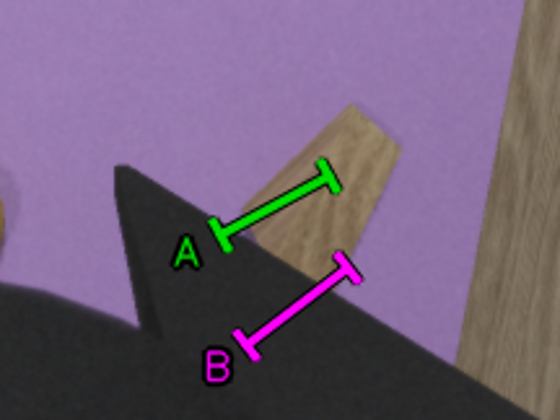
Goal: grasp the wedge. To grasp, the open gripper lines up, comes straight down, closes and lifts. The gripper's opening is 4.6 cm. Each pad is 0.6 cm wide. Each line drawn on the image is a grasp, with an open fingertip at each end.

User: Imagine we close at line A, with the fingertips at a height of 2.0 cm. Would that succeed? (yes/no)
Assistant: no
